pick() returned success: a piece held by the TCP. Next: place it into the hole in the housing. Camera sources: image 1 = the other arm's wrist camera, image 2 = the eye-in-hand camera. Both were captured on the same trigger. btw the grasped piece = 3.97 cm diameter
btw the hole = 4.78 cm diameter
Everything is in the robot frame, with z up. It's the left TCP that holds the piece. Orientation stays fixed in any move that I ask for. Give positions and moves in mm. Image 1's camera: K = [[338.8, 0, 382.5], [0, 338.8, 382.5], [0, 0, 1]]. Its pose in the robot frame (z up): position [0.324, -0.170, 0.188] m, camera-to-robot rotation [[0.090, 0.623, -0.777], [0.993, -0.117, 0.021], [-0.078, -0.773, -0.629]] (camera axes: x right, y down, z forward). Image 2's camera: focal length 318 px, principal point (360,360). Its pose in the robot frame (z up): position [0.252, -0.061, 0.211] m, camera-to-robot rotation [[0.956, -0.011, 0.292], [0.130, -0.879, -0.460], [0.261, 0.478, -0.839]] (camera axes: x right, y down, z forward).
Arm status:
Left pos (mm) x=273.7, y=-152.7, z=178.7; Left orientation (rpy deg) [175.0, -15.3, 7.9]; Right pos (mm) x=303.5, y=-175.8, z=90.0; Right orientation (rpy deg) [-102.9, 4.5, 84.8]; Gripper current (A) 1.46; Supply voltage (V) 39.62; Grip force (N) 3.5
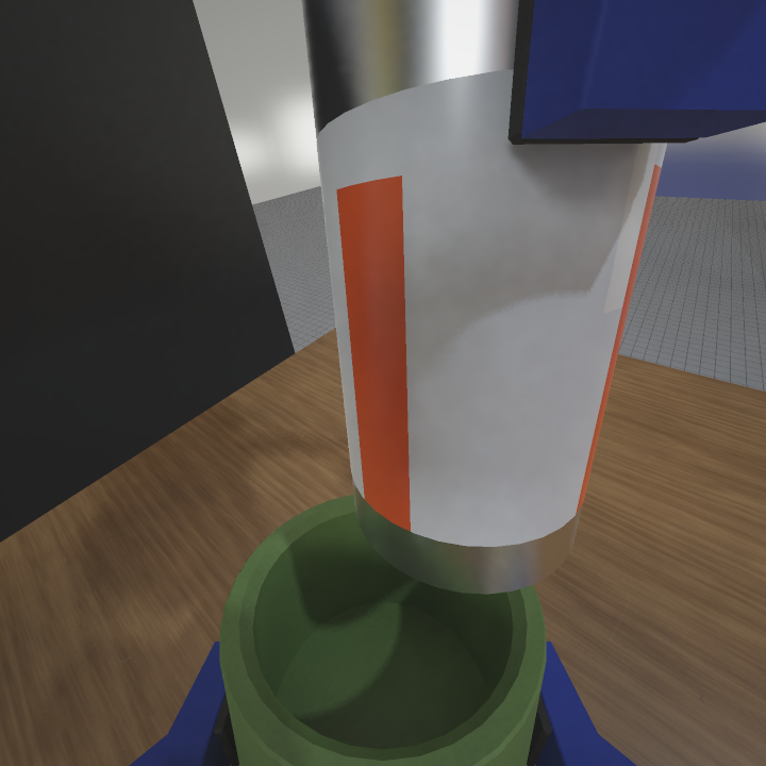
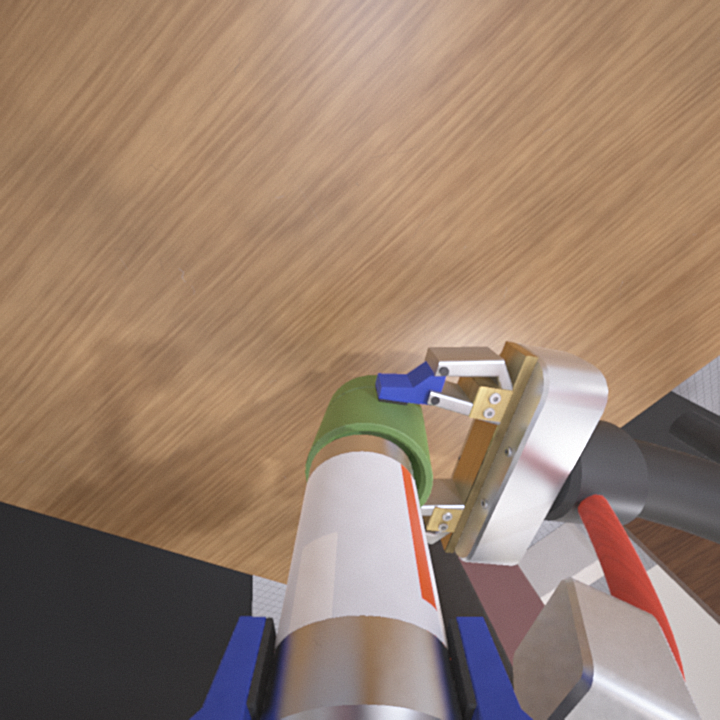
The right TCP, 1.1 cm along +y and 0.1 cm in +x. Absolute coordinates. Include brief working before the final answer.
Now at x=303.5, y=-175.8, z=90.0
Move by x=1.0, y=11.0, z=0.0
x: 303.5 + 1.0 = 304.5
y: -175.8 + 11.0 = -164.8
z: 90.0 + 0.0 = 90.0
Final answer: x=304.5, y=-164.8, z=90.0
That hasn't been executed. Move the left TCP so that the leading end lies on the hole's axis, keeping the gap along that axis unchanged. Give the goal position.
x=276.6, y=-167.5, z=181.6
